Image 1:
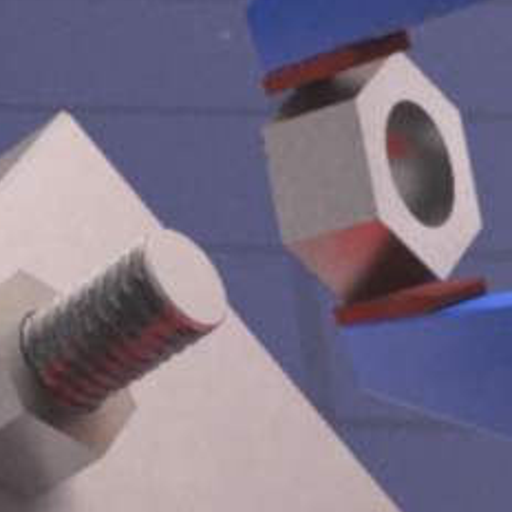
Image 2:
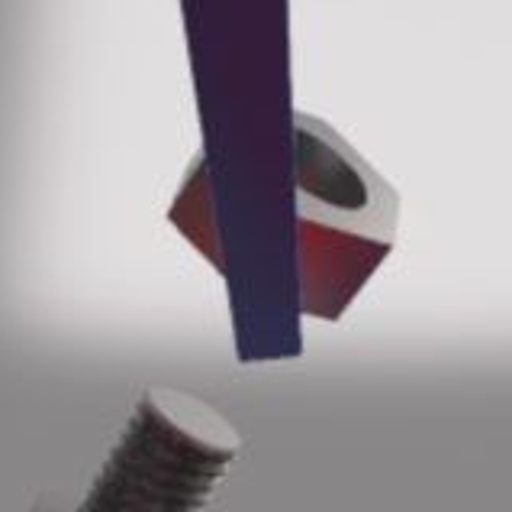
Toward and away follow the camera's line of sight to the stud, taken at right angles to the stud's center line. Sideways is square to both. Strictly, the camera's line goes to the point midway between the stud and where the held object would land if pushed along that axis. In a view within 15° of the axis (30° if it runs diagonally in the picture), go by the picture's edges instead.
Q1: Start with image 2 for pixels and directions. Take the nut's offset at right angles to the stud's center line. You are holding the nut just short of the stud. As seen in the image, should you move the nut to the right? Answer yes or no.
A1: Yes
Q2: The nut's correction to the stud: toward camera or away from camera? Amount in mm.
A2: Away from camera, 2.3 mm.
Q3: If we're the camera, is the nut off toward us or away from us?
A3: toward us
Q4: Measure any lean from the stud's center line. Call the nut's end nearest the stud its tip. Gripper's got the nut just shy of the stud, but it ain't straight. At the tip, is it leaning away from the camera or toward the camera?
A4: Away
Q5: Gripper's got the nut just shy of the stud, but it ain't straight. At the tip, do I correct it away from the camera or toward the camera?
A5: Toward
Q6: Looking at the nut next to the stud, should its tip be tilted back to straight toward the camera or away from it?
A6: Its tip should be tilted back toward the camera.
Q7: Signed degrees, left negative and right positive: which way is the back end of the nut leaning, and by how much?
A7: +4°
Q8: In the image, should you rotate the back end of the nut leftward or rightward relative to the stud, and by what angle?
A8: Leftward, 4°
